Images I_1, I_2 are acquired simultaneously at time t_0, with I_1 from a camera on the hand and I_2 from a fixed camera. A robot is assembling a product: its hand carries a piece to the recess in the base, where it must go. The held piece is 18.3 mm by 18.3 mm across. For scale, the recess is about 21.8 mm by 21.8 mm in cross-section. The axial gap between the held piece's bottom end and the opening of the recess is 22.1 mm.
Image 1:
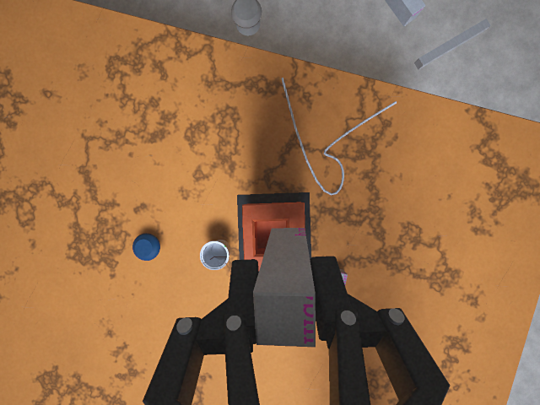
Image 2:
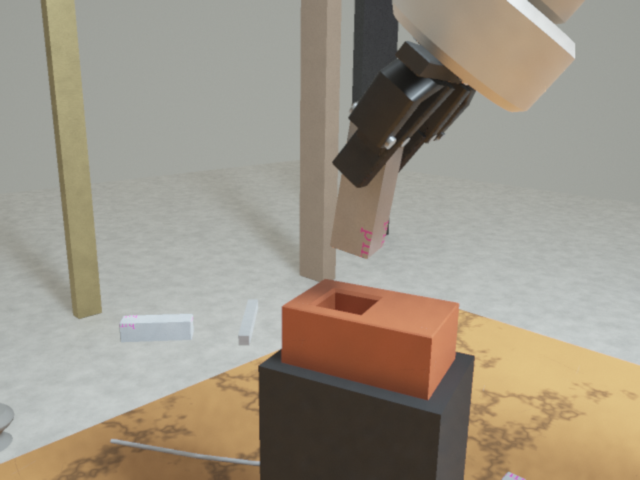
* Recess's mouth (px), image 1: (271, 237)
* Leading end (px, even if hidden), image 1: (288, 243)
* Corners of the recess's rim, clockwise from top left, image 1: (254, 221), (287, 220), (288, 253), (255, 254)
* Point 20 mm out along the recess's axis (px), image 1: (270, 243)
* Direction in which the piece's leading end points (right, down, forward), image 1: [0.10, -0.20, 0.98]
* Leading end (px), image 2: (356, 247)
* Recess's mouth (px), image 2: (346, 300)
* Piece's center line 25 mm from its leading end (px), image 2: (366, 194)
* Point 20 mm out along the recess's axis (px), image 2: (348, 257)
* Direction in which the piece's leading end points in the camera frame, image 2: [-0.14, 0.90, 0.41]
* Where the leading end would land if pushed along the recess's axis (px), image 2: (355, 293)
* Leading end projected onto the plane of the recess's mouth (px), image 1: (286, 236)

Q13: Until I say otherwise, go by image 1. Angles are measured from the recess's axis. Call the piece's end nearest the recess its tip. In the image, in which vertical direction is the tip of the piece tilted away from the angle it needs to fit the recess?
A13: Up

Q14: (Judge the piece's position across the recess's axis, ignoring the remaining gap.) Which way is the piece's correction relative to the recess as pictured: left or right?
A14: Left

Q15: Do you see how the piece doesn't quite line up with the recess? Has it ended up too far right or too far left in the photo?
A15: It's ended up too far right.

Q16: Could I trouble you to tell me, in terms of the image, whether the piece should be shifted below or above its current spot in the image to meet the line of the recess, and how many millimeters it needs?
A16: Below, 0.7 mm

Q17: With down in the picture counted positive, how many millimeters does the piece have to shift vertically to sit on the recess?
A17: 0.7 mm

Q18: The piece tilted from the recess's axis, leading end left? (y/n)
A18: No

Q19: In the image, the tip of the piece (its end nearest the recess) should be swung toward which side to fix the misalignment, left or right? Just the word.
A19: left

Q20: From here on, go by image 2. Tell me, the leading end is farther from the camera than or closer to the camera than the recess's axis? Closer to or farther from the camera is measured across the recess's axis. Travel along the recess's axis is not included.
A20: Farther

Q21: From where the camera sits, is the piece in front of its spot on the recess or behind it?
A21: behind
